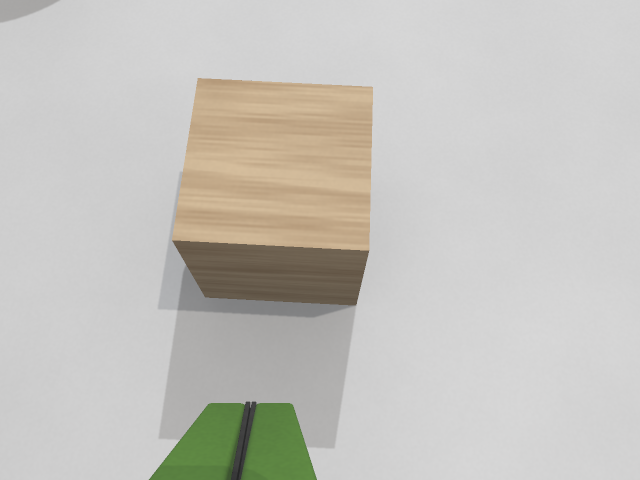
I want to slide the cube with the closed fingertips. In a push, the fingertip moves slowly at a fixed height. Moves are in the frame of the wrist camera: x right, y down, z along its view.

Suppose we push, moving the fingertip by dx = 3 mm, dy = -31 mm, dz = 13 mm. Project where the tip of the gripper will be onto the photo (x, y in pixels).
[274, 222]

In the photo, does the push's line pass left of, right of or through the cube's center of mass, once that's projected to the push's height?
Through it

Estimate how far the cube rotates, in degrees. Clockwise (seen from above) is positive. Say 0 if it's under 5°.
0

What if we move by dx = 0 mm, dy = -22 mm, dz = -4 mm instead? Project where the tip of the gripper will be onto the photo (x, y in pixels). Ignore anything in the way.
[248, 276]
